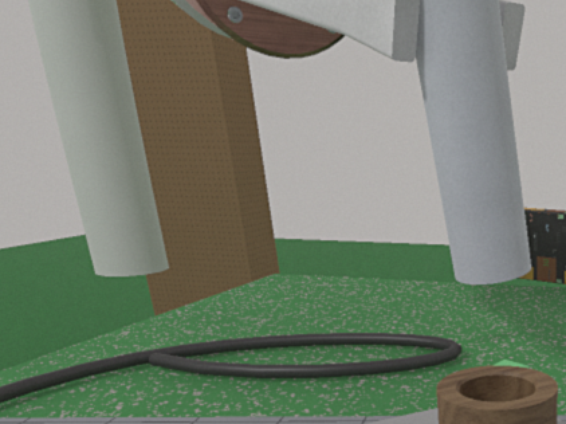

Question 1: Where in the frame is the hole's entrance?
(497, 385)

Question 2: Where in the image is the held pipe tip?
(493, 271)

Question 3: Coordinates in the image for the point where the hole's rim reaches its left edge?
(458, 386)

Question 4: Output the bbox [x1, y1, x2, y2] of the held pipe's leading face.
[455, 260, 530, 284]

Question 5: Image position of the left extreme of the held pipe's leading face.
(455, 276)

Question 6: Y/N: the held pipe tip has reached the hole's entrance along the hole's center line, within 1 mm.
no

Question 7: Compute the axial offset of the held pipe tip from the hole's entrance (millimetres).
34.2 mm

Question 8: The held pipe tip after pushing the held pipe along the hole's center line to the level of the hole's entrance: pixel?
(495, 387)

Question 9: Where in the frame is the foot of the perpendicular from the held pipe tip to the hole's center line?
(495, 271)

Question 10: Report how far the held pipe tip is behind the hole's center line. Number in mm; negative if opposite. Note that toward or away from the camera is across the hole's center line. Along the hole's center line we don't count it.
-1.2

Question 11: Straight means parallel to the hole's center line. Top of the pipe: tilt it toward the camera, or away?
Away

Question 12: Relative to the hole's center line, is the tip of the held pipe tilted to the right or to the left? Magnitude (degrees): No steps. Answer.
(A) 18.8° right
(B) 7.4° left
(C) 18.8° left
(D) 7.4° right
D

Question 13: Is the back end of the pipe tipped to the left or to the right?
left
